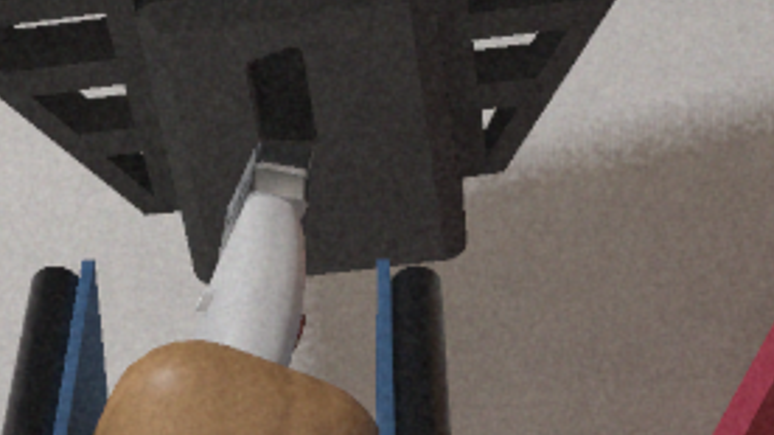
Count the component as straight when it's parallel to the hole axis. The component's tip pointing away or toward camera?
away
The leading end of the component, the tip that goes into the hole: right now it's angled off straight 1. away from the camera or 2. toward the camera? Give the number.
1
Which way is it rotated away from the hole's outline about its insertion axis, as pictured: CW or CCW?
CW
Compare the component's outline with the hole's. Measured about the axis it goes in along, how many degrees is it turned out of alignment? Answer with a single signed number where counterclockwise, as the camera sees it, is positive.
-31 degrees
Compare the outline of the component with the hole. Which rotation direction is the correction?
Counterclockwise
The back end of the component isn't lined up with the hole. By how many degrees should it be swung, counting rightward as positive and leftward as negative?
+2°
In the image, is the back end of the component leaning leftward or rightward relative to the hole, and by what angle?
Leftward, 2°
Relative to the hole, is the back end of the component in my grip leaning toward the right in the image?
No
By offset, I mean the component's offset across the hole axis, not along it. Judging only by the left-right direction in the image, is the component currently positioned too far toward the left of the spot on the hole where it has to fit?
Yes
